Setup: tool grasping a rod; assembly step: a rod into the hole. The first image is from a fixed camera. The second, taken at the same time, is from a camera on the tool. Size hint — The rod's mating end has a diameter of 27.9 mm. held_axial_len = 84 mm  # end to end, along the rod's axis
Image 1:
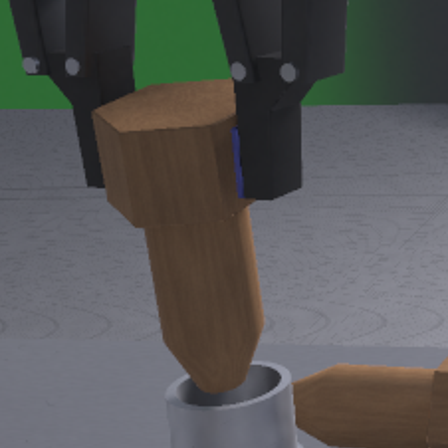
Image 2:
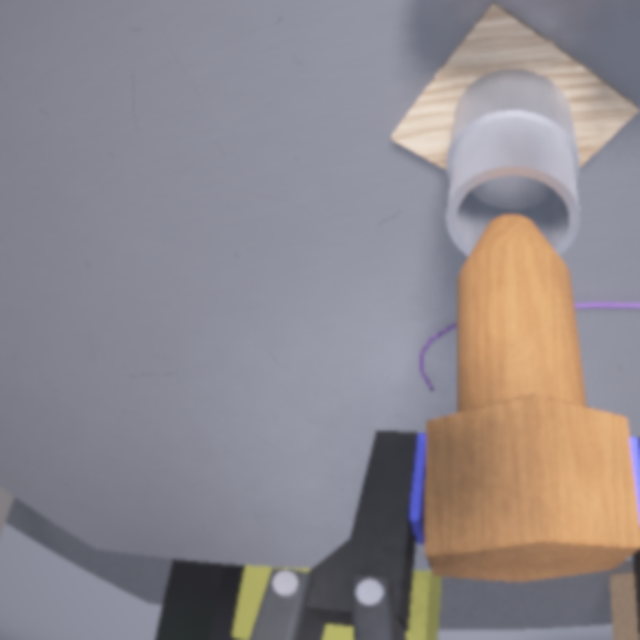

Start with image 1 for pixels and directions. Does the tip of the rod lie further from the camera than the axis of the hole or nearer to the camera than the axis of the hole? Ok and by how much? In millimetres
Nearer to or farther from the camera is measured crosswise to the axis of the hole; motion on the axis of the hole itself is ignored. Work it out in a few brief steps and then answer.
Image 1: tip at (222, 380), hole at (228, 384)
Image 2: tip at (510, 232), hole at (513, 221)
Let g be the gap along the axis, d the offset away from image 1's camera, and s the offset to the right in image 1
s ≈ -1.7 mm
In image 1 it looks 1.5 mm out along the axis: 0.93 g + 0.37 d = 1.5
In image 2 it looks 2.8 mm out along the axis: 0.63 g - 0.61 d - 0.48 s = 2.8
Solving: g = 2.1 mm, d = -1.1 mm
Answer: nearer, 1.1 mm
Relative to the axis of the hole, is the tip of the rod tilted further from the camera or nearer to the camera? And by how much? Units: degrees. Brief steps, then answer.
If it were straight, the rod would be seen about 68° from end-on
It's seen about 60° from end-on
Its rear end leans 68 - 60 = 8° nearer to the camera, so its tip points further from the camera
Answer: further, 8°
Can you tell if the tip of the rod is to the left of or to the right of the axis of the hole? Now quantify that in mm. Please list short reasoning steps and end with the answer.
Tip at (222, 380), hole at (228, 384)
Gap along the axis ≈ 2.1 mm
Pushed straight in, it lands at (222, 387)
Its miss has a component of 6.1 px to the left
Scale that way ≈ 3.65 px/mm
Offset = 6.1 / 3.65 = 1.7 mm
Answer: left, 1.7 mm
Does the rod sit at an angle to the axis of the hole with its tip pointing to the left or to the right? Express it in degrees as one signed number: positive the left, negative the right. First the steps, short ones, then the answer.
Tip at (222, 380)
50 mm back along its center line: (197, 221)
If it were straight, that would be at (203, 212)
The difference has a component of 7.4 px to the left
At about 3.8 px/mm, that's 7.4 / 3.8 = 1.9 mm
Its rear end leans asin(1.9 / 50) = 2° that way, so its tip points to the right
Answer: -2
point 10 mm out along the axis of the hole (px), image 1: (225, 351)
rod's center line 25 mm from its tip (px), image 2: (515, 311)
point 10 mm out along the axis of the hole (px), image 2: (512, 247)
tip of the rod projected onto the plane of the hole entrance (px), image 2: (510, 227)
